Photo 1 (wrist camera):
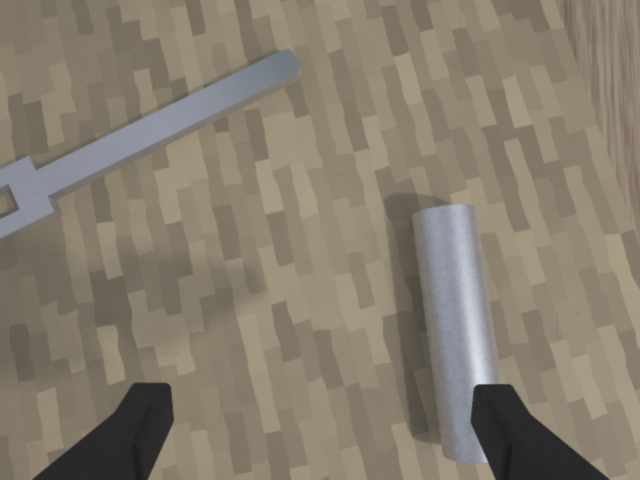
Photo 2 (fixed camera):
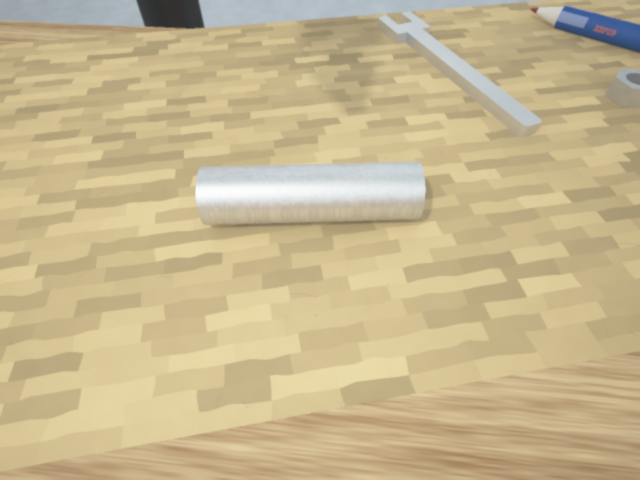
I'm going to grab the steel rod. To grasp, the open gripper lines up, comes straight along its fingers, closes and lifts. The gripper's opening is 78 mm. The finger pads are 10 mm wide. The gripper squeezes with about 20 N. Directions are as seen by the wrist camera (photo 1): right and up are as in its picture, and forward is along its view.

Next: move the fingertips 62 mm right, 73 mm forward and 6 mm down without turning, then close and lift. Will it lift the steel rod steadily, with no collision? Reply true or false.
false

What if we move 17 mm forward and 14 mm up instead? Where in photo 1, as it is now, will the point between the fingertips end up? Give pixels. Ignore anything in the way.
[321, 336]

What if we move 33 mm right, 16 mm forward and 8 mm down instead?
[434, 413]
